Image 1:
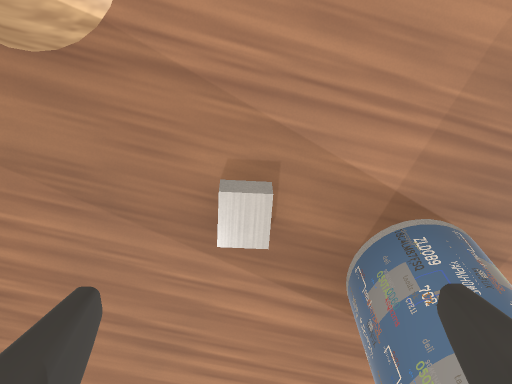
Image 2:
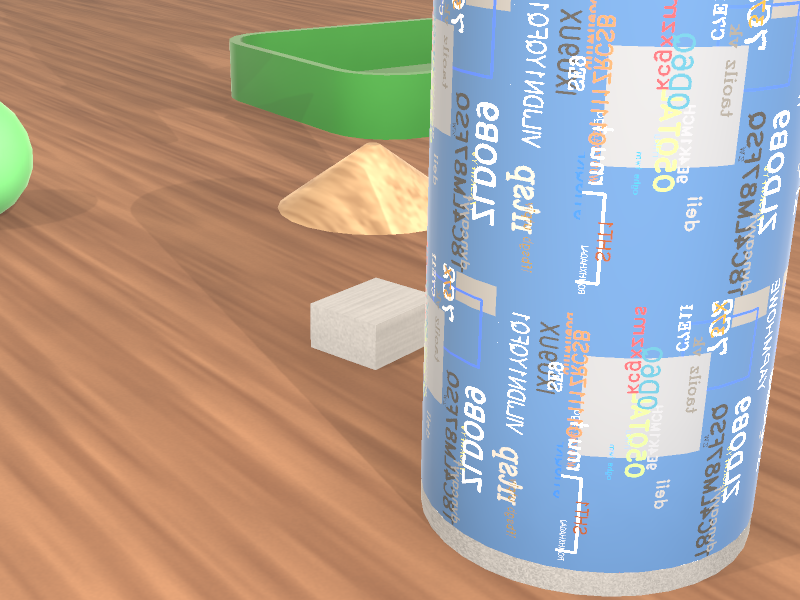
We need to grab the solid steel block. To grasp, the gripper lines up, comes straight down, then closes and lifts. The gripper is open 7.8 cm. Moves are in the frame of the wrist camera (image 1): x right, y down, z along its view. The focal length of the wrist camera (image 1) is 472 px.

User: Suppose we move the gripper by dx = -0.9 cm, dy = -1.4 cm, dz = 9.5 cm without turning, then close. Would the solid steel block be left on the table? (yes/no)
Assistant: no

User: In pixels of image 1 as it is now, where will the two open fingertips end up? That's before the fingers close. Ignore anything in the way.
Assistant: [153, 218] and [333, 217]
